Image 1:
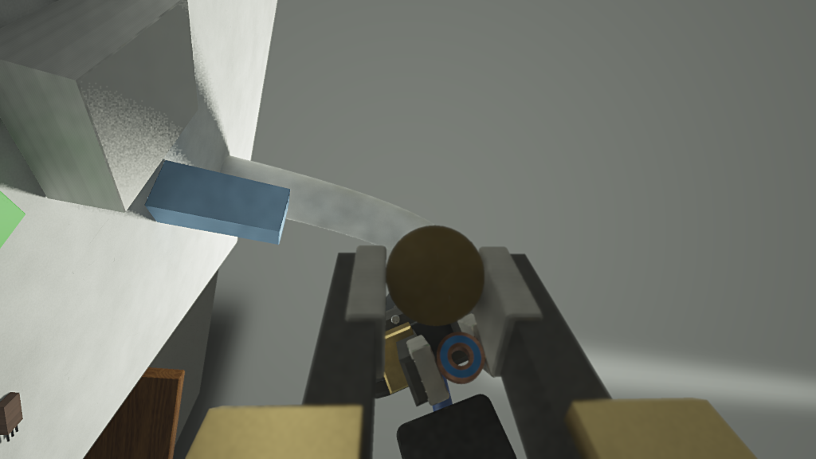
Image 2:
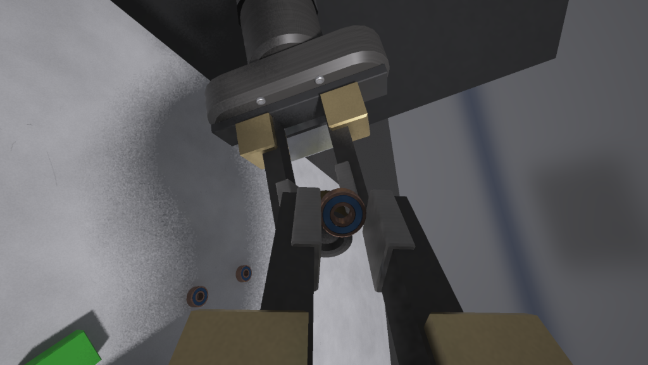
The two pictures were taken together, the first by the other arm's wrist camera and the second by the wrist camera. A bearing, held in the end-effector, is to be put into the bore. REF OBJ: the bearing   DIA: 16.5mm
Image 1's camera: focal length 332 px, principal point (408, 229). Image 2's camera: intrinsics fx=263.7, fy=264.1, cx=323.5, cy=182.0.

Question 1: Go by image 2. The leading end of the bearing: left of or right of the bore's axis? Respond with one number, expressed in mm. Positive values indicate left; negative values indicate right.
-6.9
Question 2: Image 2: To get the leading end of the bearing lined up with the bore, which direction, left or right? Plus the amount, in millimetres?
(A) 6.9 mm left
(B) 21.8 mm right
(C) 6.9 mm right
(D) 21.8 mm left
A
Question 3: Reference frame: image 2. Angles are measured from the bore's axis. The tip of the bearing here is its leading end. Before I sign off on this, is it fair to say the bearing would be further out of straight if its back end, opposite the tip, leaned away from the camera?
No
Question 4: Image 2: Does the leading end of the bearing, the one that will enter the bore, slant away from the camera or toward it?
away
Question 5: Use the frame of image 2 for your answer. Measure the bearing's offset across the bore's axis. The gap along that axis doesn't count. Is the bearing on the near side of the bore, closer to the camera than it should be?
Yes
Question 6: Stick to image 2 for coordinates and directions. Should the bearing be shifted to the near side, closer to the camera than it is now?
No
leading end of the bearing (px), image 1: (460, 355)
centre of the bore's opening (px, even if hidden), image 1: (425, 277)
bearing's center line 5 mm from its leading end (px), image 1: (459, 358)
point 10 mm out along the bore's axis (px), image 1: (421, 278)
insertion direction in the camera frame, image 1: [0.06, -0.18, -0.98]
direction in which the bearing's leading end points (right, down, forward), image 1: [-0.07, -0.52, -0.85]
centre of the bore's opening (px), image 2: (326, 240)
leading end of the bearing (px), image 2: (341, 209)
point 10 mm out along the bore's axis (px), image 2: (327, 256)
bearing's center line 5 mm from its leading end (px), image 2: (342, 213)
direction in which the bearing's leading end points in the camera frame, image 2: [-0.03, -0.17, 0.98]
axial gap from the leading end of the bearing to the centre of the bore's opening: 14.0 mm
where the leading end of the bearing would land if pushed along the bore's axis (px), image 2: (338, 188)
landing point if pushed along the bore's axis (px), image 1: (470, 364)
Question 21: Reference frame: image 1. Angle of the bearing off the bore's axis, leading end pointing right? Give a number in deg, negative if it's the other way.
-7.2
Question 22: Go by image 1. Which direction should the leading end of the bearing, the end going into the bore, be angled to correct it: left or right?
right
